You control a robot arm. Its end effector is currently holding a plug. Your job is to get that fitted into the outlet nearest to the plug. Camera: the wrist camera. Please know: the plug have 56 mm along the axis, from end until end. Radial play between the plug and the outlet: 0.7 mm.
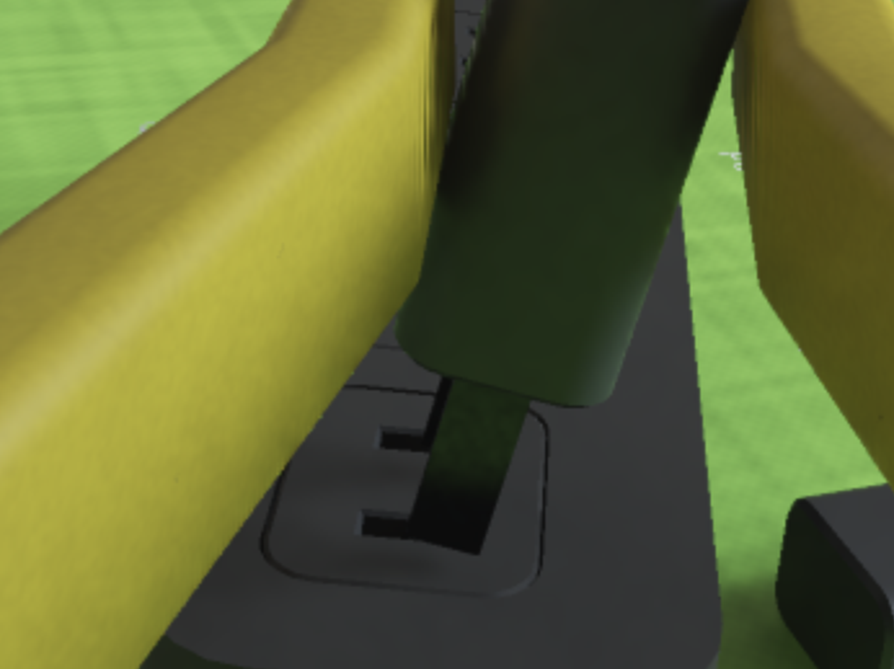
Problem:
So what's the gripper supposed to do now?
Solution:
Tilt the plug's back end 10° left, pivoting on its bottom. Move the plug 3 mm left and 5 mm away from the camera. Then push it straight in.

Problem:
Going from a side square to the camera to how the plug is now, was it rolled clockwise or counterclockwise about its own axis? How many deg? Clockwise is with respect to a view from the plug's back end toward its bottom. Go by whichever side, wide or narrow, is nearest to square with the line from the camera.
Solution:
Counterclockwise, 6°

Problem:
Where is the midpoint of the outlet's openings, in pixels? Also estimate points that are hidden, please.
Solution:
(414, 481)

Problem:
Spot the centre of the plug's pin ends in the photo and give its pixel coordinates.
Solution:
(448, 496)

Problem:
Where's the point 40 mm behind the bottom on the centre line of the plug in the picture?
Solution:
(582, 81)

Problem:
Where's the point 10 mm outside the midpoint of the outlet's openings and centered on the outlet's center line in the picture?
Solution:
(423, 382)

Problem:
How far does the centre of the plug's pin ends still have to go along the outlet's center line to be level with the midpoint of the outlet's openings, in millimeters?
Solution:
2 mm

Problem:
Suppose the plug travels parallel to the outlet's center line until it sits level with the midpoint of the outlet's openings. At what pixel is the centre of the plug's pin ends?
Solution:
(446, 518)

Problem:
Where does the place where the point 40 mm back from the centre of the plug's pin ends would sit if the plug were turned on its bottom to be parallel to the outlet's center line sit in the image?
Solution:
(492, 61)

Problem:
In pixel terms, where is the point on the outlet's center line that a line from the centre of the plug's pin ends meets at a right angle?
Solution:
(416, 459)
